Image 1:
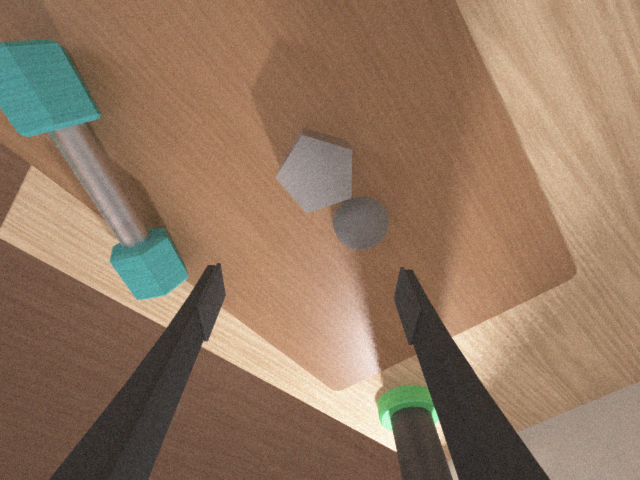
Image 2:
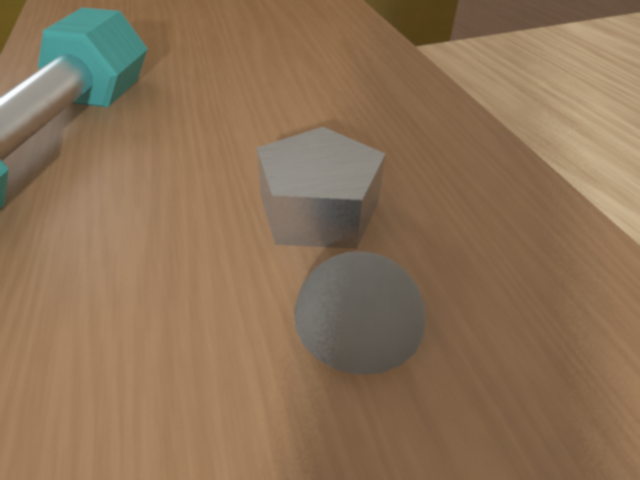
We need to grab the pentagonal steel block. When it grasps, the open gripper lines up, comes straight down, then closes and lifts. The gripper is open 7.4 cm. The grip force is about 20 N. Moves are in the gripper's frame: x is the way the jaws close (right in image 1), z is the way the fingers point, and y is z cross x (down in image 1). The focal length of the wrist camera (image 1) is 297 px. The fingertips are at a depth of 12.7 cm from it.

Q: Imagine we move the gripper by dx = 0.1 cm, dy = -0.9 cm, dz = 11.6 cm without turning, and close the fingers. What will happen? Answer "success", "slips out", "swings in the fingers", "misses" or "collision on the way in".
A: misses
